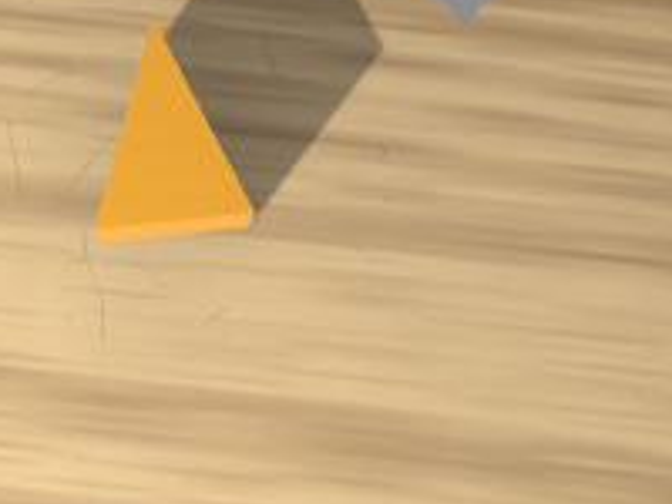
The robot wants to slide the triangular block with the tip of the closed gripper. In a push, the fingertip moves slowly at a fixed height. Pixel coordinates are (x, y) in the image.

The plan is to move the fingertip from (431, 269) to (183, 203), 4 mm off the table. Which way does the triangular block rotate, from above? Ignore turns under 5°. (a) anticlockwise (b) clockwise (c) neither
b
